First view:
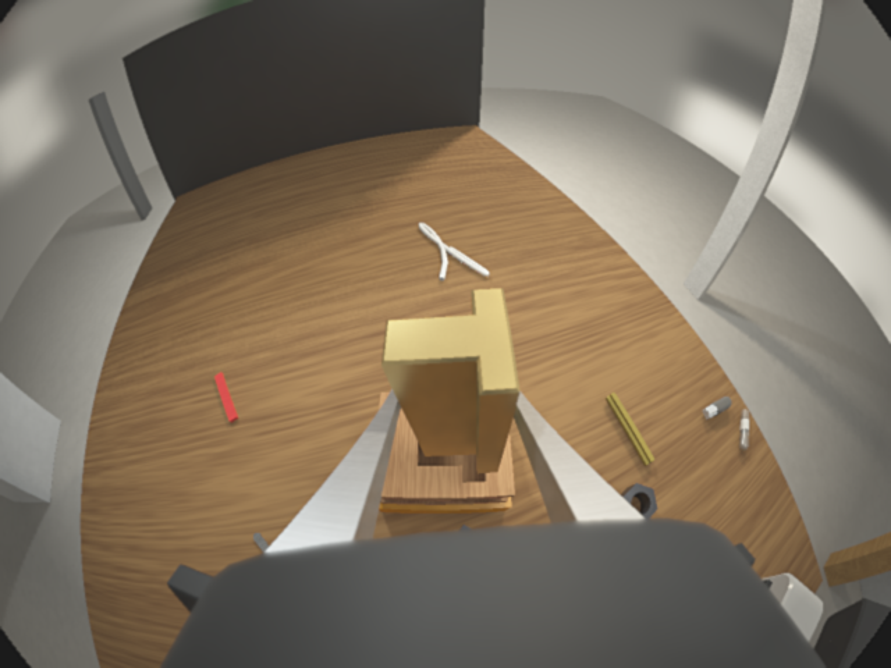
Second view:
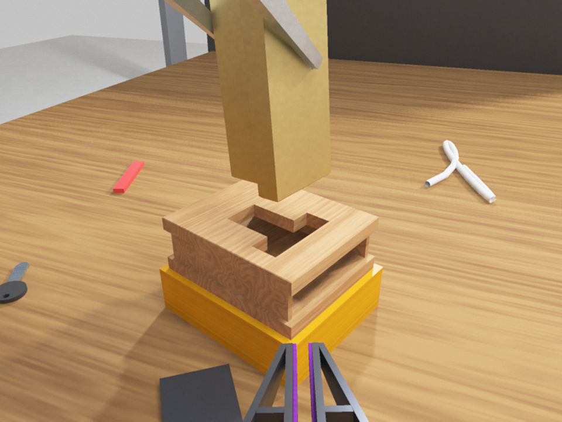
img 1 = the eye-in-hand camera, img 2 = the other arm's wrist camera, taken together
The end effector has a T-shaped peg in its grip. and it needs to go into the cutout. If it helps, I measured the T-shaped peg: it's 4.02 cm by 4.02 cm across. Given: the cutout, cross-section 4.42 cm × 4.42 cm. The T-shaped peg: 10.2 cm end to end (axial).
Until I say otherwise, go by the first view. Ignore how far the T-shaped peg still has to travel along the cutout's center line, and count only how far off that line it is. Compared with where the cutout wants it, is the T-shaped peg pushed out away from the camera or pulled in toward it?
Pulled in
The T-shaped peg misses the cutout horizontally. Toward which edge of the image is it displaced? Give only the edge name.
right
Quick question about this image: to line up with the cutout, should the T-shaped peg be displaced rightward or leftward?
It should be displaced leftward.
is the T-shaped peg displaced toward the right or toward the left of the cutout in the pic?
toward the right
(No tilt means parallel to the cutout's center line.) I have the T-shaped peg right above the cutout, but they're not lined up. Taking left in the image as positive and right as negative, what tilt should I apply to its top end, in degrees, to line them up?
-4.9°
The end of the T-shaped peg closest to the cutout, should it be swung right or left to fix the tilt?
It should be swung left.
